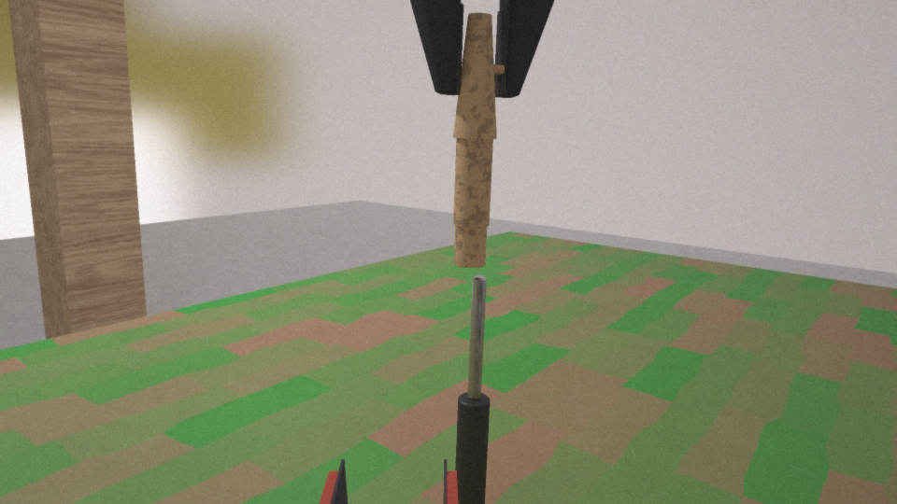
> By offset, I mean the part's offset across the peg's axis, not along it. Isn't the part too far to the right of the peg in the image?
No
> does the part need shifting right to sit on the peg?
yes
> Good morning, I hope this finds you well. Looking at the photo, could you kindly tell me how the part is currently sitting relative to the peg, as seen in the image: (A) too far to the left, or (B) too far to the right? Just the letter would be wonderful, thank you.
A
